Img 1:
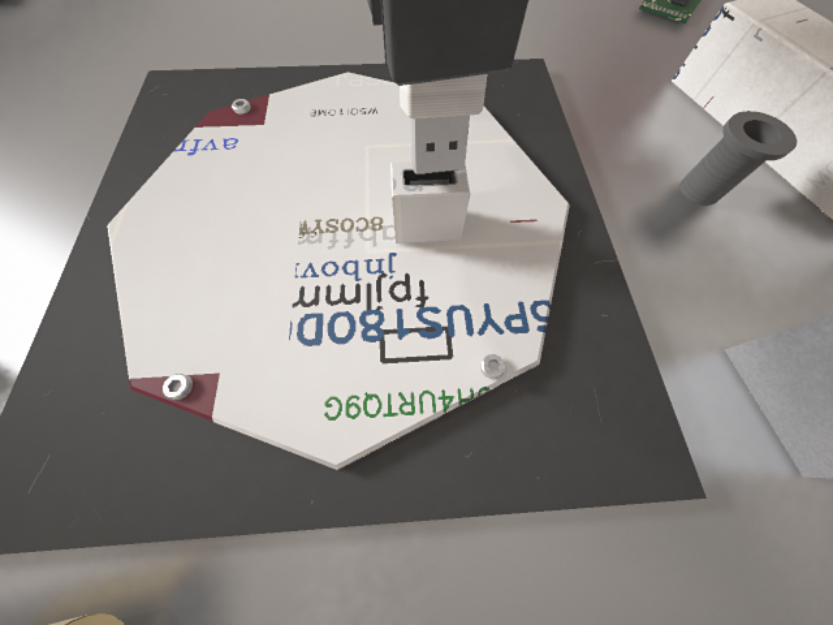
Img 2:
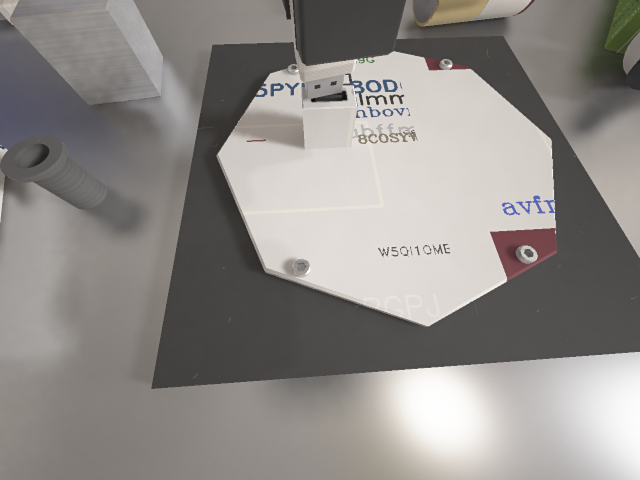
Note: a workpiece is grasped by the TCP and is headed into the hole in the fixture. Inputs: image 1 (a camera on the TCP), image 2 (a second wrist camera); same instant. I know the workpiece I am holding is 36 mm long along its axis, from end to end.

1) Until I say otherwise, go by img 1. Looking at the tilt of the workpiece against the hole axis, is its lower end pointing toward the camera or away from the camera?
toward
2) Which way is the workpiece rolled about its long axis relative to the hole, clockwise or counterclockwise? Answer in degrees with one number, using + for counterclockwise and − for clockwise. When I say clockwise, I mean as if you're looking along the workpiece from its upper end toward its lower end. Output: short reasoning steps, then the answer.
Across its lower end, its midline runs from (413, 171) to (461, 166)
Matched to the hole, that would run from (412, 169) to (462, 167)
So it's rolled about 9° counterclockwise
Final answer: +9
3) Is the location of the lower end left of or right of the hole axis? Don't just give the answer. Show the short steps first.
Lower end at (437, 168), hole at (429, 176)
Gap along the axis ≈ 2.4 mm
Pushed straight in, it lands at (437, 176)
Its miss has a component of 7.7 px right
Scale that way ≈ 4.08 px/mm
Offset = 7.7 / 4.08 = 1.9 mm
Final answer: right
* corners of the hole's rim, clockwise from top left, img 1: (403, 170), (453, 168), (456, 183), (404, 185)
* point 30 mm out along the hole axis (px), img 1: (437, 30)
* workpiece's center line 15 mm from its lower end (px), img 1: (441, 94)
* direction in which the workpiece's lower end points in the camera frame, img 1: [0.00, 0.71, 0.71]
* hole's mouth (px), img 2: (328, 96)
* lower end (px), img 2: (323, 89)
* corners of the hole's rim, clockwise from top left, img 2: (310, 92), (345, 90), (347, 100), (311, 102)
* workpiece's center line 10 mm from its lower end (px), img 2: (324, 68)
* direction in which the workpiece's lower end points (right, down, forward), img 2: [-0.02, 0.05, 1.00]
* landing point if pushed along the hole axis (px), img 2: (323, 96)
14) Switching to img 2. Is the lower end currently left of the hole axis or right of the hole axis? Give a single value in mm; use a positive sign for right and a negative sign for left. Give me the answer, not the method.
-1.9
